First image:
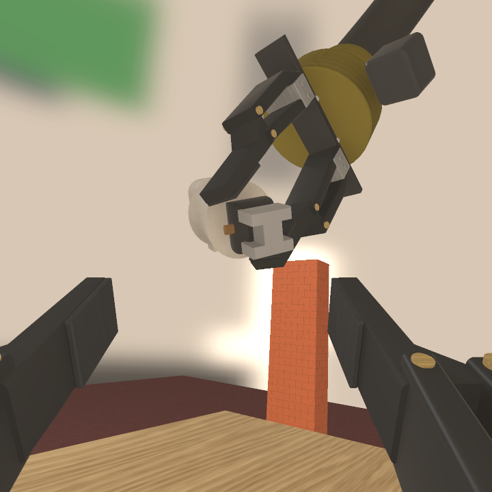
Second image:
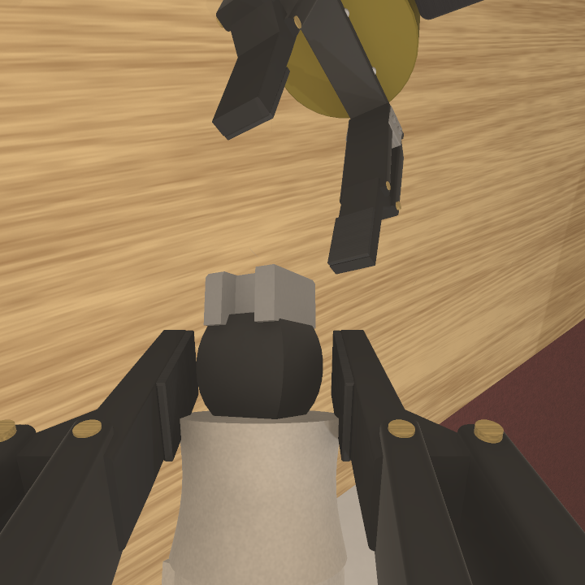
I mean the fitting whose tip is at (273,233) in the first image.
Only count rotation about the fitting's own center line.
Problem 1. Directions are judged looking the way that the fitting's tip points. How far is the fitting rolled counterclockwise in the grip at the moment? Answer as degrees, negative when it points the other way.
29.8
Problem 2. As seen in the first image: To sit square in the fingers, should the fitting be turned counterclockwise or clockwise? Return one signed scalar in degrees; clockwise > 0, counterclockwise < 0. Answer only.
-29.8
